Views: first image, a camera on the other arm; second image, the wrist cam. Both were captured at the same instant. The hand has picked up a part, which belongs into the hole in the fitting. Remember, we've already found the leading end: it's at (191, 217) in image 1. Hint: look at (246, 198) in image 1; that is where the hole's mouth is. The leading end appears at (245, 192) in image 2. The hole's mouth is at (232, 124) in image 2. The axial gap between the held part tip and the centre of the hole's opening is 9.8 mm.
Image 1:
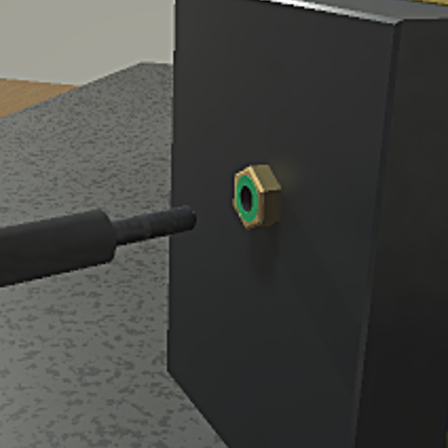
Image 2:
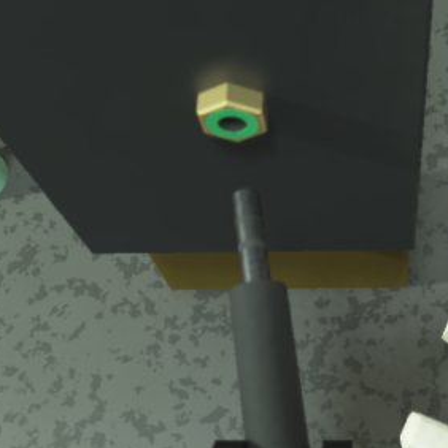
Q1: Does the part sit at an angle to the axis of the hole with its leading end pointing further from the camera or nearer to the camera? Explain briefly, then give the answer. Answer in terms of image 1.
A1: If it were straight, the part would be seen about 67° from end-on
It's seen about 58° from end-on
Its rear end leans 67 - 58 = 9° nearer to the camera, so its leading end points further from the camera
Final answer: Further
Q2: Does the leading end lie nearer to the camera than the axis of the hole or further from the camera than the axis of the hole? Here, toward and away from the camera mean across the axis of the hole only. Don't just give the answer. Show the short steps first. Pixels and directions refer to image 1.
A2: Image 1: leading end at (191, 217), hole at (246, 198)
Image 2: leading end at (245, 192), hole at (232, 124)
Let g be the gap along the axis, d the offset away from image 1's camera, and s the offset downward in image 1
s ≈ 1.7 mm
In image 1 it looks 7.9 mm out along the axis: 0.89 g + 0.46 d = 7.9
In image 2 it looks 2.3 mm across the axis (right is positive): -0.83 d + 0.55 s = 2.3
Solving: g = 9.7 mm, d = -1.6 mm
Final answer: Nearer
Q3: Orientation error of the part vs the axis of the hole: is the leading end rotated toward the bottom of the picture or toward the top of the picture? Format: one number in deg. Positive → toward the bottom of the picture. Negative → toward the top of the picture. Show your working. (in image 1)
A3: Leading end at (191, 217)
20 mm back along its center line: (60, 244)
If it were straight, that would be at (51, 235)
The difference has a component of 10.3 px toward the bottom of the picture
At about 7.77 px/mm, that's 10.3 / 7.77 = 1.3 mm
Its rear end leans asin(1.3 / 20) = 4° that way, so its leading end points toward the top of the picture
Final answer: -4
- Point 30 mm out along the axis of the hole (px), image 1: (45, 223)
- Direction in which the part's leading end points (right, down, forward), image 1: [0.84, -0.17, 0.52]
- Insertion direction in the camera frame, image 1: [0.92, -0.11, 0.38]
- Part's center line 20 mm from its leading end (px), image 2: (263, 337)
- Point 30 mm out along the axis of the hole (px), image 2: (216, 338)
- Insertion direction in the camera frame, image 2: [0.00, -0.91, 0.41]
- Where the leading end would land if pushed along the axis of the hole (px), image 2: (249, 127)
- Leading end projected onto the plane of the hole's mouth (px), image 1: (253, 209)
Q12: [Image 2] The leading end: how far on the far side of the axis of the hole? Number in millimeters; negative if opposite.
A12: 0.5
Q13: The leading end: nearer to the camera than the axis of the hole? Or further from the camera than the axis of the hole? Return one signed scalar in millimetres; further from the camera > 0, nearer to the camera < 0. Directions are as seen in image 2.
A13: 0.5
